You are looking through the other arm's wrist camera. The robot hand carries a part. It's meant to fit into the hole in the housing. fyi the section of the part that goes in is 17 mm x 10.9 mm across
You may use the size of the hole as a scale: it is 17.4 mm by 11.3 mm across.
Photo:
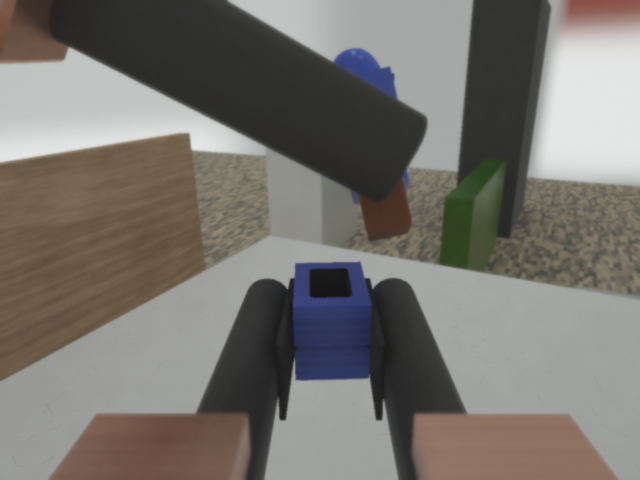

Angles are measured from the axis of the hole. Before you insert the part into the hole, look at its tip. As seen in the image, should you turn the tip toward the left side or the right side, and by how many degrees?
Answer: The left side, 13 degrees
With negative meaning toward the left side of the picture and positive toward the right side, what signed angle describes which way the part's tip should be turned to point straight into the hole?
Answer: -13°
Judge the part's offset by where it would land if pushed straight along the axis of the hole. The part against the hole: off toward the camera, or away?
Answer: toward the camera
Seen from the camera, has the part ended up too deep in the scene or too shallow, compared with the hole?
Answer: Too shallow
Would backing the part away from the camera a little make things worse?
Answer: No
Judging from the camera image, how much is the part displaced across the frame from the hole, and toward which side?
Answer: 15.1 mm toward the right
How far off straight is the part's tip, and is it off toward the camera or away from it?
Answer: 30°, toward the camera
